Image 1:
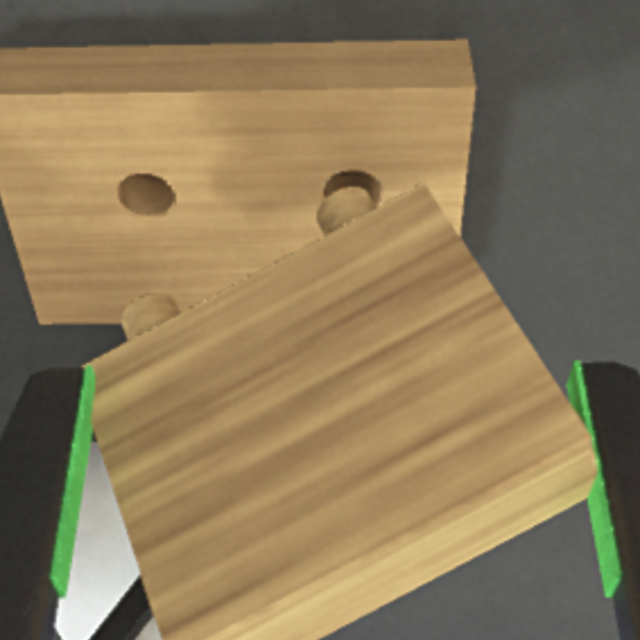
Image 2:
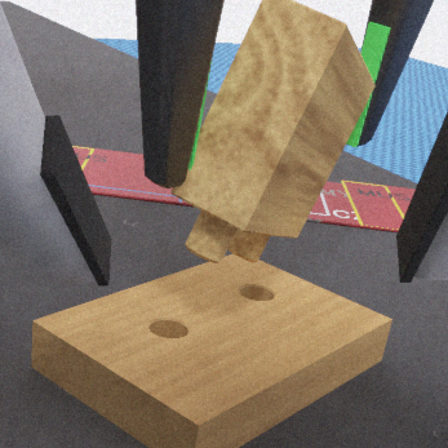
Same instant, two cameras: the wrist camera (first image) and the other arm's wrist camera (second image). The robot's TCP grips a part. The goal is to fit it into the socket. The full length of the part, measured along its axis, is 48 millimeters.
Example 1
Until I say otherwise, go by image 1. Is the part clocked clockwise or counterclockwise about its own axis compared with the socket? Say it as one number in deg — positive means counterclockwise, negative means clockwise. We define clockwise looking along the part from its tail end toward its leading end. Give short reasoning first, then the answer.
Across its leading end, its midline runs from (123, 322) to (366, 192)
Matched to the socket, that would run from (111, 299) to (370, 218)
So it's rolled about 18° counterclockwise
Answer: 18
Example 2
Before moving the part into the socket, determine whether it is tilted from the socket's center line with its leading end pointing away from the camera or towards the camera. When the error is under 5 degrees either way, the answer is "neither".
neither
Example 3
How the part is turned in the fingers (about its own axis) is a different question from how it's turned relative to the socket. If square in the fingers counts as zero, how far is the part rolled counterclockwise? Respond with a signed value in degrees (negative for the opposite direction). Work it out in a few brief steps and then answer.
Across its leading end, its midline runs from (123, 322) to (366, 192)
Square in the fingers, that would run from (111, 301) to (370, 216)
So it's rolled about 17° counterclockwise
Answer: 17
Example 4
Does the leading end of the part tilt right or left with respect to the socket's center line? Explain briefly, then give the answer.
Leading end at (244, 257)
30 mm back along its center line: (332, 439)
If it were straight, that would be at (232, 442)
The difference has a component of 101.2 px right
At about 8.63 px/mm, that's 101.2 / 8.63 = 11.7 mm
Its tail end leans asin(11.7 / 30) = 23° that way, so its leading end points left
Answer: left
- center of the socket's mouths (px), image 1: (248, 195)
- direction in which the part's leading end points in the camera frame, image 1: [-0.37, -0.72, 0.58]
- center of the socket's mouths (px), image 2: (215, 308)
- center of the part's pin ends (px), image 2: (223, 255)
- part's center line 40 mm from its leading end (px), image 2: (311, 79)
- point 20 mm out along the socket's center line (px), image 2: (228, 223)
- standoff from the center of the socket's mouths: 12.7 mm
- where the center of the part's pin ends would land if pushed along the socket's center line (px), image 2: (215, 308)
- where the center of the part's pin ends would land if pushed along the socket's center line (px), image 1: (248, 195)
